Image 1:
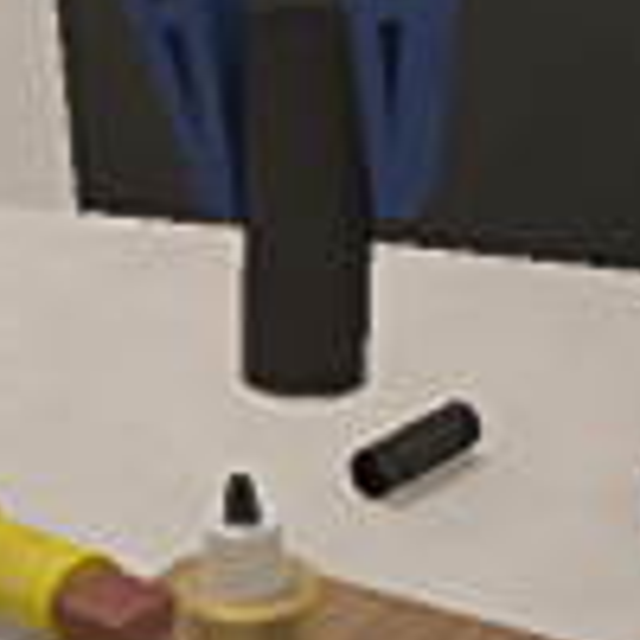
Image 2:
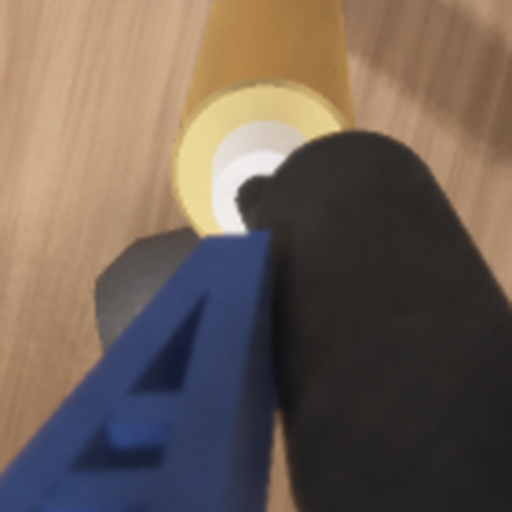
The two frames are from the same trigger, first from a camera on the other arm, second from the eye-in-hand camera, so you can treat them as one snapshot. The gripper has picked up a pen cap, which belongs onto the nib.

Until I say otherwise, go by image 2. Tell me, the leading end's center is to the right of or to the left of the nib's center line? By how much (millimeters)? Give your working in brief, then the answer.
Leading end at [350, 222], nib at [261, 221]
Gap along the axis ≈ 10.8 mm
Pushed straight on, it lands at [346, 174]
Its miss has a component of 85.7 px to the right
Scale that way ≈ 12.79 px/mm
Offset = 85.7 / 12.79 = 6.7 mm
Answer: 6.7 mm right
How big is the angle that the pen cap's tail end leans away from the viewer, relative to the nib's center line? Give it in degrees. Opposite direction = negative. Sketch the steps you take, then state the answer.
If it were straight, the pen cap would be seen about 20° from end-on
It's seen about 17° from end-on
Its tail end leans 20 - 17 = 3° toward the viewer, so its leading end points away from the viewer
Answer: -3
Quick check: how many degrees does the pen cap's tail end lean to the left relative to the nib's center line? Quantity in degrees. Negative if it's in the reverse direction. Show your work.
Leading end at [350, 222]
30 mm back along its center line: [407, 382]
If it were straight, that would be at [367, 420]
The difference has a component of 39.6 px to the right
At about 18.98 px/mm, that's 39.6 / 18.98 = 2.1 mm
Its tail end leans asin(2.1 / 30) = 4° that way, so its leading end points to the left
Answer: -4
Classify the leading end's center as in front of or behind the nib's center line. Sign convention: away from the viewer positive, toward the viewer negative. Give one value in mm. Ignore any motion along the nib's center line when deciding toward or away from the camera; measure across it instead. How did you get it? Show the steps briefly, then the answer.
Image 2: leading end at [350, 222], nib at [261, 221]
Image 1: leading end at [303, 379], nib at [239, 478]
Let g be the gap along the axis, d the offset away from image 2's camera, and s the offset to the right in image 2
s ≈ 6.7 mm
In image 2 it looks -0.3 mm out along the axis: 0.34 g + 0.94 d - 0.07 s = -0.3
In image 1 it looks 10.0 mm out along the axis: 0.91 g - 0.38 d - 0.18 s = 10.0
Solving: g = 10.8 mm, d = -3.7 mm
Answer: -3.7
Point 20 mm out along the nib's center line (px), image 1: [225, 304]
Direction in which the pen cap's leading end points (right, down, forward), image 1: [-0.01, 0.93, 0.36]
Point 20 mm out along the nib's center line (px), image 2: [252, 326]
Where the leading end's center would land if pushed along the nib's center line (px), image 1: [309, 471]
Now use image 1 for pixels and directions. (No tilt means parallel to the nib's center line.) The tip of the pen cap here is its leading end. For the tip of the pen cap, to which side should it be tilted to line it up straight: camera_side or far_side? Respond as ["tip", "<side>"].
["tip", "far_side"]
